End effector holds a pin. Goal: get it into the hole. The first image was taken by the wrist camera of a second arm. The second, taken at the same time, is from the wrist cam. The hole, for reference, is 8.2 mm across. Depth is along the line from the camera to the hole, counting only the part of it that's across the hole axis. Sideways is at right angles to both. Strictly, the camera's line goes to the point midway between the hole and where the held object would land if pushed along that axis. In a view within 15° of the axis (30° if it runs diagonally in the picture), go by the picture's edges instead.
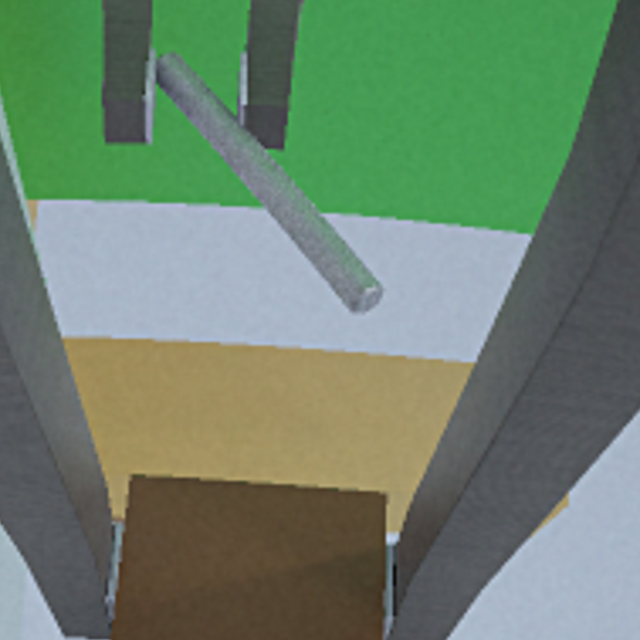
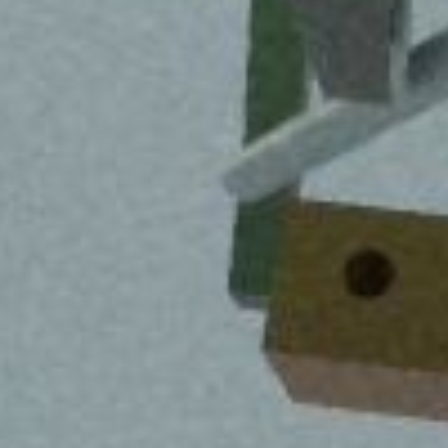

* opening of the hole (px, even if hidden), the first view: (273, 519)
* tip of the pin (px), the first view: (369, 302)
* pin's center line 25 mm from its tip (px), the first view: (285, 202)
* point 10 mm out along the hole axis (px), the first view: (277, 461)
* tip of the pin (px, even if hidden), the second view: (241, 178)
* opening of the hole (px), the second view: (368, 273)
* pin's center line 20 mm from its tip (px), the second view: (315, 137)
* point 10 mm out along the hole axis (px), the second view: (363, 254)
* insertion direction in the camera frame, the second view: [0.07, 0.36, 0.93]
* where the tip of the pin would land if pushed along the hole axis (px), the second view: (283, 269)
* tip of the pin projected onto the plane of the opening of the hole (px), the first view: (365, 530)
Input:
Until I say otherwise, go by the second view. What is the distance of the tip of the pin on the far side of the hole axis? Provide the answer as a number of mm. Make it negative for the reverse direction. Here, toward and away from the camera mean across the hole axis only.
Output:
6
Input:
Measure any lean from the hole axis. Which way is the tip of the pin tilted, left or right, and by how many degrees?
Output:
Left, 33 degrees
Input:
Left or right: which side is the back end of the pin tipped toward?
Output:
Right
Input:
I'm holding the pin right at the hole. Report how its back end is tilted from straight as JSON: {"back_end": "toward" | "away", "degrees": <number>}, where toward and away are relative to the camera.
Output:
{"back_end": "toward", "degrees": 16}
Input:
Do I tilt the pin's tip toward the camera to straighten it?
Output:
Yes.
